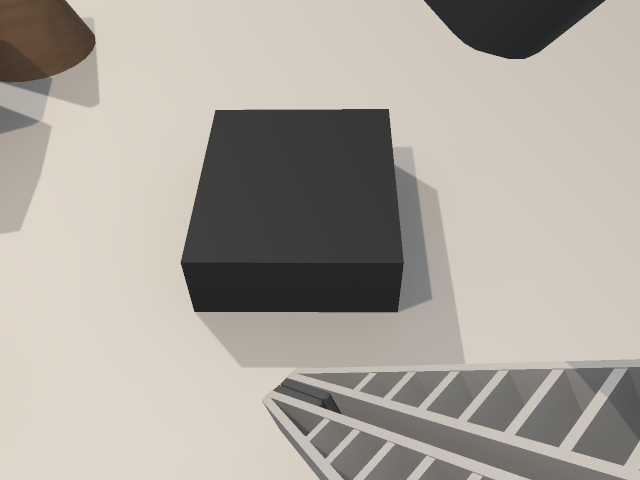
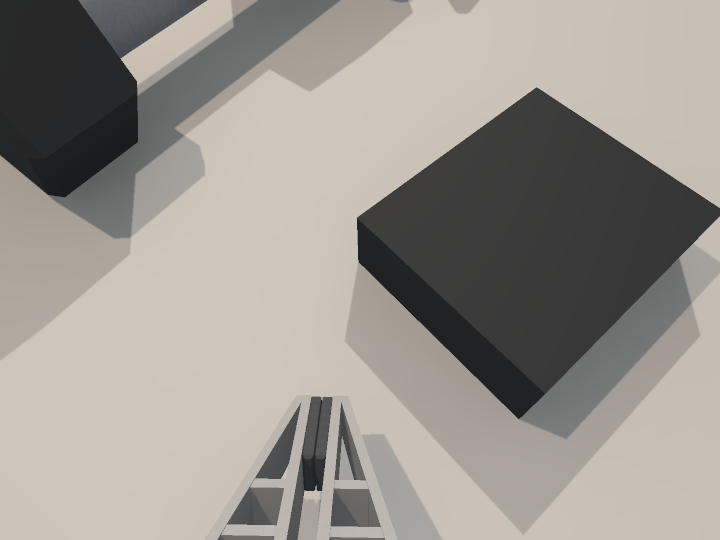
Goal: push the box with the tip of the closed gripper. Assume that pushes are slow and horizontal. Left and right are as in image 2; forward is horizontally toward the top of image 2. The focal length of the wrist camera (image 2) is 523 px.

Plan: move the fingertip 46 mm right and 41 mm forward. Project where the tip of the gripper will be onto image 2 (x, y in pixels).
[512, 247]

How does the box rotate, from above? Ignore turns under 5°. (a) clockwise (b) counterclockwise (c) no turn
c

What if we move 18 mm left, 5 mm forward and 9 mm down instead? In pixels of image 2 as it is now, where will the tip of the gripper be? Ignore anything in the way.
[250, 401]

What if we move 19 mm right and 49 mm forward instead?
[404, 222]

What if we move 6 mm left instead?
[293, 412]
